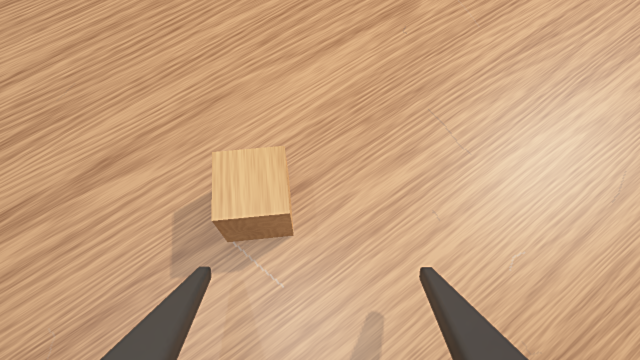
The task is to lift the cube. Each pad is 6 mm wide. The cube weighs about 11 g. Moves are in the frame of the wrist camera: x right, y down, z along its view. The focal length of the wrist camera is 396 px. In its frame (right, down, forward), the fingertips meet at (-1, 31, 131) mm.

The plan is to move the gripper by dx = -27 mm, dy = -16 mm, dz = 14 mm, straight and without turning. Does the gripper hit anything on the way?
No.

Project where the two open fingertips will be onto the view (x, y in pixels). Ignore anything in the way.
(148, 218) and (336, 219)

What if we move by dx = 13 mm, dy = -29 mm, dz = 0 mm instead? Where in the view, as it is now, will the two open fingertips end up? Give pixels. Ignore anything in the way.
(250, 185) and (458, 186)
